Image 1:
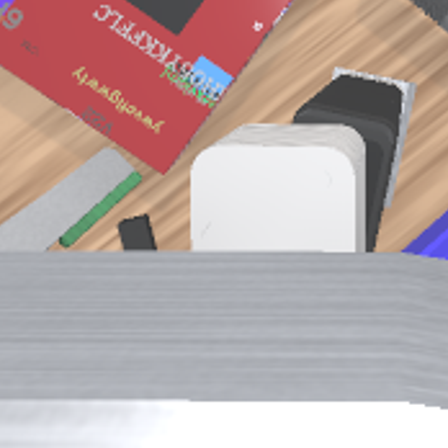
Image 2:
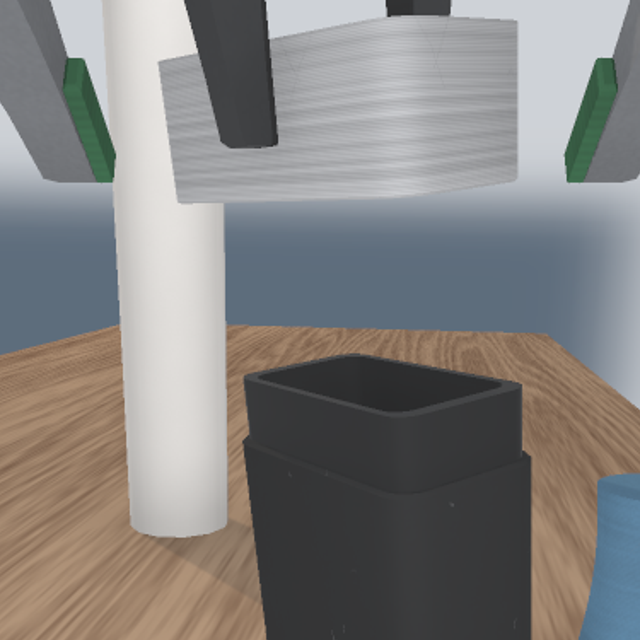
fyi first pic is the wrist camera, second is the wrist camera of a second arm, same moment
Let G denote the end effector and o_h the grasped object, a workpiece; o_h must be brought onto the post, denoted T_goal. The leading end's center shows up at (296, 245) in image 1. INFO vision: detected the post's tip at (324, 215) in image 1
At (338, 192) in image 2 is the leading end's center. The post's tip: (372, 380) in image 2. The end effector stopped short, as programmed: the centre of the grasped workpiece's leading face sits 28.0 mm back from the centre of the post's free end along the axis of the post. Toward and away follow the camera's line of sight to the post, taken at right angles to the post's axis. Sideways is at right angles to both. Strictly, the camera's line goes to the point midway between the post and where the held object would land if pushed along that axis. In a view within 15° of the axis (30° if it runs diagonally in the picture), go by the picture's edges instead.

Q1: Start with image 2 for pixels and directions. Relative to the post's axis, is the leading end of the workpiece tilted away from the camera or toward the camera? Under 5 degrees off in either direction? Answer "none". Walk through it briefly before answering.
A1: If it were straight, the workpiece would be seen about 89° from end-on
It's seen about 87° from end-on
Its back end leans 89 - 87 = 2° toward the camera, so its leading end points away from the camera
Final answer: none
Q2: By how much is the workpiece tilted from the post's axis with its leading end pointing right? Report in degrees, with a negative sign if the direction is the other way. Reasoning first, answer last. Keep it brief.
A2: Leading end at (338, 192)
10 mm back along its center line: (333, 117)
If it were straight, that would be at (333, 117)
The difference has a component of 0.1 px right
At about 7.05 px/mm, that's 0.1 / 7.05 = 0.0 mm
Its back end leans asin(0.0 / 10) = 0° that way
Final answer: 0
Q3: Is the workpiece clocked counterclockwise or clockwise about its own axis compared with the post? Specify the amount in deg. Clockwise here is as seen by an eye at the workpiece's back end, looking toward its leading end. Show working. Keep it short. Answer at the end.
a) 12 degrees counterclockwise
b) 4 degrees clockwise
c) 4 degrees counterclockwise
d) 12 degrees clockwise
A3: Across its leading end, its midline runs from (231, 195) to (474, 188)
Matched to the post, that would run from (256, 192) to (448, 191)
So it's rolled about 12° counterclockwise
Final answer: a
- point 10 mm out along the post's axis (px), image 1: (318, 228)
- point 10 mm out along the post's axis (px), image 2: (367, 315)
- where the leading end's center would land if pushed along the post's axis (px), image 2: (352, 381)
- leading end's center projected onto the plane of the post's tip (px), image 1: (316, 204)
